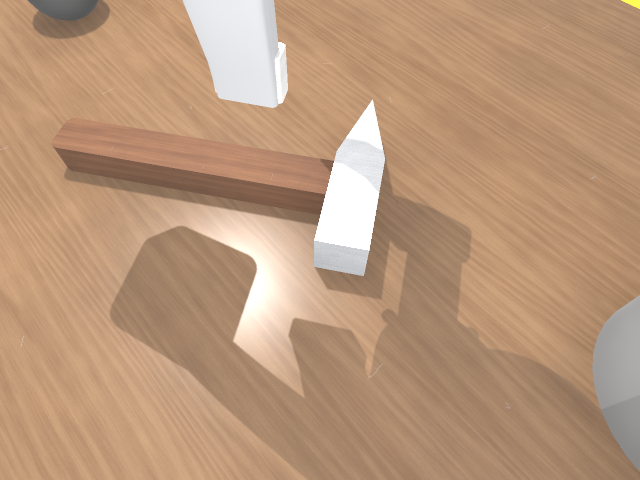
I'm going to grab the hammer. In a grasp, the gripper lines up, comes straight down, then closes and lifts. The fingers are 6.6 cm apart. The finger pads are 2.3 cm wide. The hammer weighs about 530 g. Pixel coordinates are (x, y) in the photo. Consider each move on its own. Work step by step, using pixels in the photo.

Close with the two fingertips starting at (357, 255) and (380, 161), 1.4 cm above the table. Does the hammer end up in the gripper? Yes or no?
Way in: a finger hits the hammer at (365, 131).
Answer: No

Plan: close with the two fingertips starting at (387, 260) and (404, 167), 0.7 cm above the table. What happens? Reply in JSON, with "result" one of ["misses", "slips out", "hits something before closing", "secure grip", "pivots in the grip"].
Way in: a finger hits the hammer at (366, 248).
Answer: {"result": "hits something before closing"}

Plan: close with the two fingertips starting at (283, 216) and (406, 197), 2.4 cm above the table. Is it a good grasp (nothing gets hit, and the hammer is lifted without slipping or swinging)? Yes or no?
Way in: clear.
The fingers overlap it by 0.3 cm from their tips.
Width at the pads: 3.9 cm
Once gripped, the pads press on it head-on.
Weight: about 530 g
Center of mass: (338, 191), 1.8 cm horizontally from the middle of where it's gripped
The pads can hold that.
Answer: Yes

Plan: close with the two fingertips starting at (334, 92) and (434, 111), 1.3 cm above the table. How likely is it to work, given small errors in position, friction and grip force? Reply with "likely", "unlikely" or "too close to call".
Way in: clear.
Between the pads: nothing. They close 0.5 cm to the side of it.
Answer: unlikely

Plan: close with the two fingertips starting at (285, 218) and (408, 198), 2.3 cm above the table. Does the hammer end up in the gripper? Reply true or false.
Way in: clear.
The fingers overlap it by 0.4 cm from their tips.
Width at the pads: 3.8 cm
Once gripped, the pads press on it head-on.
Weight: about 530 g
Center of mass: (338, 191), 1.9 cm horizontally from the middle of where it's gripped
The pads can hold that.
Answer: true
